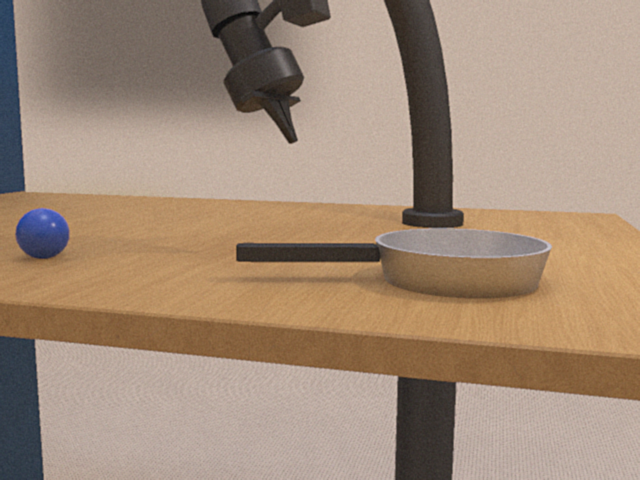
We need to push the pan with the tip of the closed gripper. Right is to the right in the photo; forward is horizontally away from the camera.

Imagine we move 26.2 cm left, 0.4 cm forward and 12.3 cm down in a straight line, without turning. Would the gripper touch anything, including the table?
Yes
